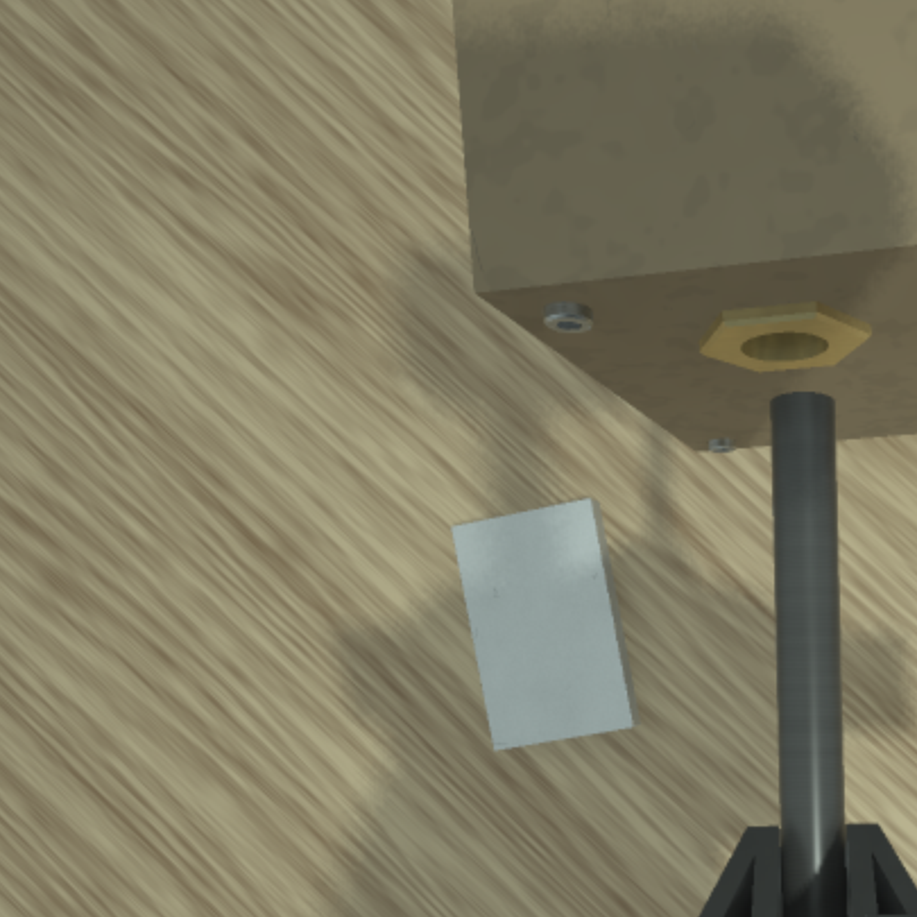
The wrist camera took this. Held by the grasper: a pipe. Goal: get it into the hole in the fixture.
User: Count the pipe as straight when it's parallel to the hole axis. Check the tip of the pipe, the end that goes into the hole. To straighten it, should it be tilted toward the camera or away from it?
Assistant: Toward the camera
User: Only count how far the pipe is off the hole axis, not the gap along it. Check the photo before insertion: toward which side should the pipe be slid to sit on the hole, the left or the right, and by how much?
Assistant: The left, 1.4 mm
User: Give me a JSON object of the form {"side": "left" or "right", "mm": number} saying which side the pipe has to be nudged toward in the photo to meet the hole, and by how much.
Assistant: {"side": "left", "mm": 1.4}
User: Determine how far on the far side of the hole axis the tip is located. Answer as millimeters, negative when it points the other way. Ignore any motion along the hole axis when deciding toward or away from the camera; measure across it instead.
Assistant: 0.7
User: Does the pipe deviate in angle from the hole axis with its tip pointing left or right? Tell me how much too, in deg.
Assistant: Right, 2°
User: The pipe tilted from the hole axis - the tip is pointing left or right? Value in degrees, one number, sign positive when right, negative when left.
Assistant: 2
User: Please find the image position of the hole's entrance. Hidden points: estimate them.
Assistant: (784, 347)
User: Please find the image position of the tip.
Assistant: (802, 402)
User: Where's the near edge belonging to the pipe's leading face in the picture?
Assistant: (802, 391)
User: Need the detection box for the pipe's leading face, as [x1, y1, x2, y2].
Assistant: [770, 391, 835, 412]
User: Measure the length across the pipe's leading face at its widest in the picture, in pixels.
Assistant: 65 px
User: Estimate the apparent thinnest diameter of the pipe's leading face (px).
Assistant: 21 px
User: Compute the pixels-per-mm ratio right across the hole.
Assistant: 10.4
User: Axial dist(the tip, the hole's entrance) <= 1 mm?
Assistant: No
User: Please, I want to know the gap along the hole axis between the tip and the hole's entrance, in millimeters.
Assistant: 5.1 mm
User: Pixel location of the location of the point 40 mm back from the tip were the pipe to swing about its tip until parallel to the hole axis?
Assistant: (825, 808)
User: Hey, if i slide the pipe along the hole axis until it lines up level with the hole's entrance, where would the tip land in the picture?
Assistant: (799, 349)
